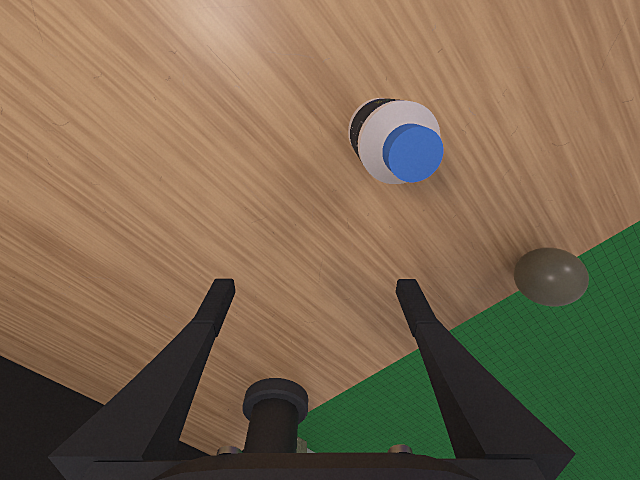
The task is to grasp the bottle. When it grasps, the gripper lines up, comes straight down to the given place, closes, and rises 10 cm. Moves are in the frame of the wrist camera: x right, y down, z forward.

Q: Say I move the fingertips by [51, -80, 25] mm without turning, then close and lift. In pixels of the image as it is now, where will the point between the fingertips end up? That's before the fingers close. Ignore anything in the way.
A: [404, 140]

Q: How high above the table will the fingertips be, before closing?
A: 83 mm

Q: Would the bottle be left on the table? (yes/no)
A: no

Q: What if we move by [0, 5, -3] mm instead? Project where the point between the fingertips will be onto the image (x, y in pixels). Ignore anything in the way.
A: [315, 298]

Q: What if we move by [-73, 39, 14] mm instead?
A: [180, 353]

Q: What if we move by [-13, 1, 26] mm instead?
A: [294, 280]

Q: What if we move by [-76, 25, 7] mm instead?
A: [169, 332]
